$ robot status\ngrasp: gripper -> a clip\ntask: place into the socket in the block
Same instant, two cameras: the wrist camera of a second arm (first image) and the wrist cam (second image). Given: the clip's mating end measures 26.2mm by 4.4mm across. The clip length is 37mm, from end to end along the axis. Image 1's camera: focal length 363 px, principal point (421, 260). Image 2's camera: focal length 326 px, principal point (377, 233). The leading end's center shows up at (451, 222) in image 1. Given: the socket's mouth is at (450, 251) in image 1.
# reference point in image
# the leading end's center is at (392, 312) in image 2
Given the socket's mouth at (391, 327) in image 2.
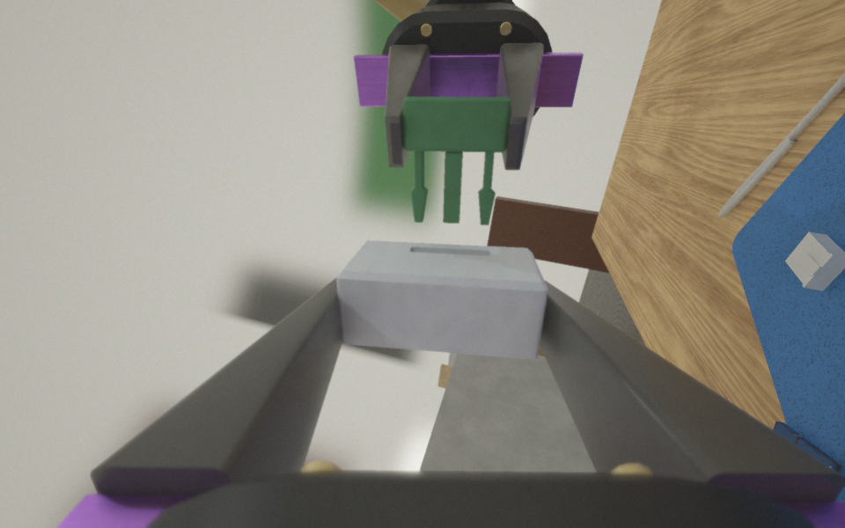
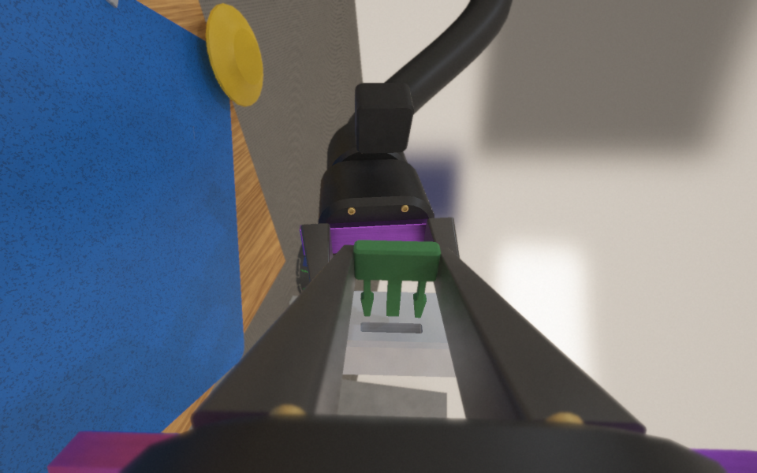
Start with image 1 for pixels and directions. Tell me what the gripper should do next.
It's lined up and straight, so guide it straight in.

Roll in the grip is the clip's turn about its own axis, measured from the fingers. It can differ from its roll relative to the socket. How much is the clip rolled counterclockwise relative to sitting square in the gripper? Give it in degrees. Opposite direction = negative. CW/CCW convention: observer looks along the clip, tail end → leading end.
0
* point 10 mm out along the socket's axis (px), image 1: (451, 222)
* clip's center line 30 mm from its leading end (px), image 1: (455, 122)
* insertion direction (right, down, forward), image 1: [-0.01, 0.93, 0.37]
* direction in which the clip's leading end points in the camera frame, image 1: [-0.01, 0.93, 0.37]
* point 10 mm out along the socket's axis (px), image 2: (392, 312)
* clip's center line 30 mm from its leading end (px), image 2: (396, 259)
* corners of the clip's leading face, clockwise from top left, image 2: (364, 308), (420, 309), (421, 317), (363, 316)
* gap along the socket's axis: 10.0 mm
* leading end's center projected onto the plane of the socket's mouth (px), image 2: (391, 327)
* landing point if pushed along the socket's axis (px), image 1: (450, 251)

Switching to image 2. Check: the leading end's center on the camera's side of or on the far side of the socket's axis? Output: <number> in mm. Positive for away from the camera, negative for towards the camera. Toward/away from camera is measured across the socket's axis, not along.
0.0
